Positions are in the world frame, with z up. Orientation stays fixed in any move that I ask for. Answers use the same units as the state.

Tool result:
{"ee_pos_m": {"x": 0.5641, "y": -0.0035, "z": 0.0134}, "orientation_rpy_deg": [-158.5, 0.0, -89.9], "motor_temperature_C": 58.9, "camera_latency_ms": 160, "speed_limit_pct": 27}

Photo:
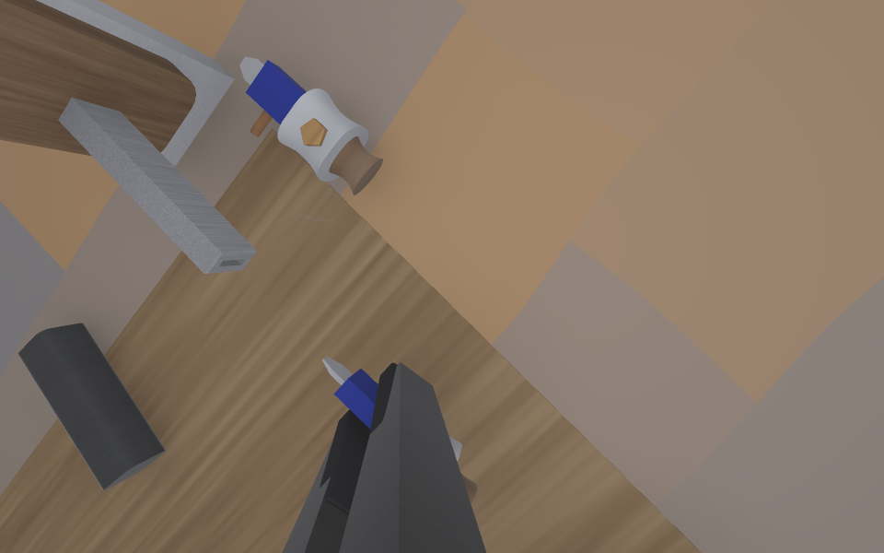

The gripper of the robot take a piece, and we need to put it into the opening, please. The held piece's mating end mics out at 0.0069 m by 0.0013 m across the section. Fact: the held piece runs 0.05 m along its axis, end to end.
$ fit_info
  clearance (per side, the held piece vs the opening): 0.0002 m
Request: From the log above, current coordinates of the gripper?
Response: {"x": 0.5641, "y": -0.0035, "z": 0.0134}

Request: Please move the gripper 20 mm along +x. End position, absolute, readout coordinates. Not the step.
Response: {"x": 0.5841, "y": -0.0035, "z": 0.0134}
